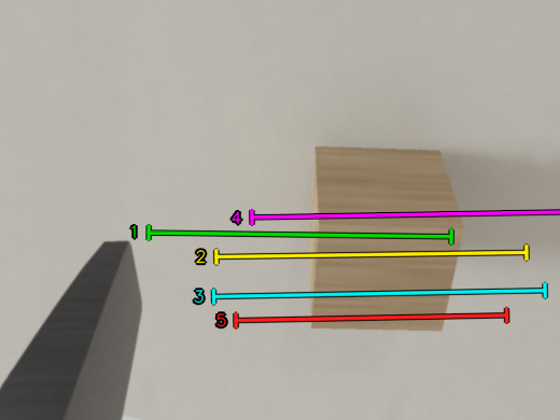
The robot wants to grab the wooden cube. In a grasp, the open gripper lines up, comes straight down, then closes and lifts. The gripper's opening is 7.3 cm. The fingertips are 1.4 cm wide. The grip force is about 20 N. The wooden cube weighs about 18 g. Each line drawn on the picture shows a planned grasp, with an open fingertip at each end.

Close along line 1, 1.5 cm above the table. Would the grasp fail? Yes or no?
No
